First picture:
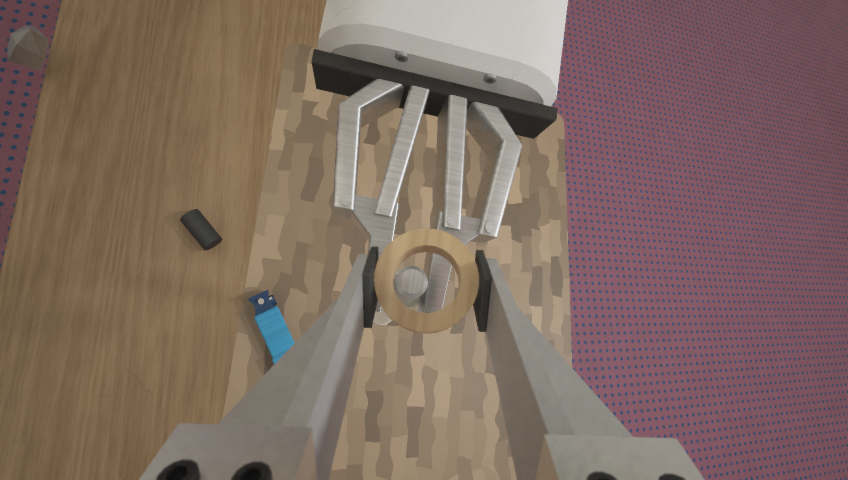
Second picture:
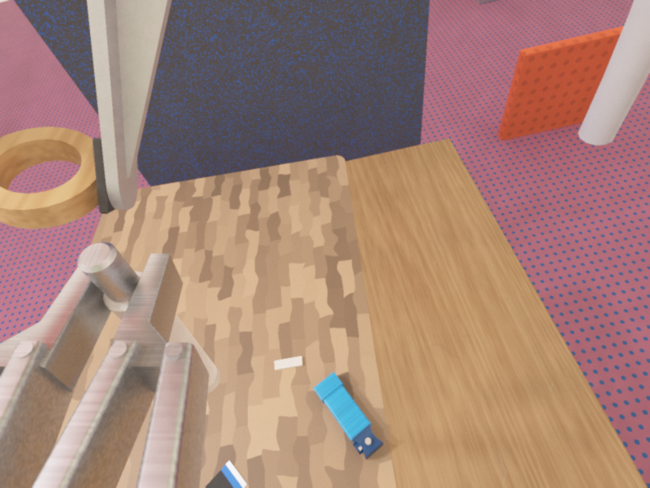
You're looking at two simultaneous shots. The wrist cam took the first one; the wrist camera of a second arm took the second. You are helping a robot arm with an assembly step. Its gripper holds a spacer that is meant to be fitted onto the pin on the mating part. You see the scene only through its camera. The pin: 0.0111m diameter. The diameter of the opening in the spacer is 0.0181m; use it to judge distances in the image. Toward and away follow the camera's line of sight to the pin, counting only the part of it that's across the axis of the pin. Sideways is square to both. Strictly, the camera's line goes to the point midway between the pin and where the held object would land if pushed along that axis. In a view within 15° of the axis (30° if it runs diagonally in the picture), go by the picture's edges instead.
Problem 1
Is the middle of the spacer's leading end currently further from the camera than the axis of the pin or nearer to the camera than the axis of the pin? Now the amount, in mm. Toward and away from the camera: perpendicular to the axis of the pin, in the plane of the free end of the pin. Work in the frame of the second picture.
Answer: 3.4 mm further
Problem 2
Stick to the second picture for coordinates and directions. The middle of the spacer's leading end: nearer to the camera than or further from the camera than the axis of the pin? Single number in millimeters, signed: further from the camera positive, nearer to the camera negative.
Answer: +3.4
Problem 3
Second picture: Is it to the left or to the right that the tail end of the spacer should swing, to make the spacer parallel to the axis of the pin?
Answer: left
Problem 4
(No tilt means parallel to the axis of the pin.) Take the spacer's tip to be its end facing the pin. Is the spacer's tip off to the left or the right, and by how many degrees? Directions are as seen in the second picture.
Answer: The left, 6°
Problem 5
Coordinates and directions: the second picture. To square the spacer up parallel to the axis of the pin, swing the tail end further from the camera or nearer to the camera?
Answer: further
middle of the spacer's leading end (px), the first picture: [426, 283]
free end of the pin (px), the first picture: [412, 281]
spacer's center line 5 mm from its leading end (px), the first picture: [426, 279]
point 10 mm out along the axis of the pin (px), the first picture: [417, 276]
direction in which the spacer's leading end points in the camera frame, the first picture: [-0.02, 0.29, 0.96]
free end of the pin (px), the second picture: [94, 254]
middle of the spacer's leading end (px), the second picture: [50, 185]
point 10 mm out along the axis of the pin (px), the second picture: [76, 233]
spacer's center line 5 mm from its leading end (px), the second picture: [42, 171]
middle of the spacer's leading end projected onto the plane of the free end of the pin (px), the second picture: [98, 242]
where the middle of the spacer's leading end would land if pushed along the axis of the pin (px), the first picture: [412, 294]
